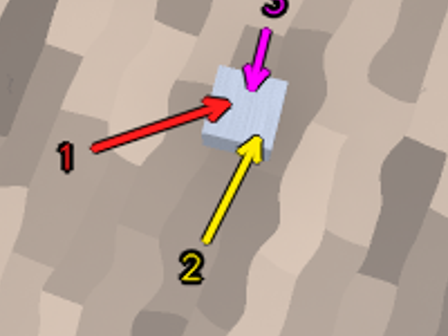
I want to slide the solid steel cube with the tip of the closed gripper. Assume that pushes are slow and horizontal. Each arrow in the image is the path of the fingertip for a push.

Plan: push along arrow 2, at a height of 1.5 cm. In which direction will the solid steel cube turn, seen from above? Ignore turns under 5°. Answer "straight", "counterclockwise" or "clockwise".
counterclockwise
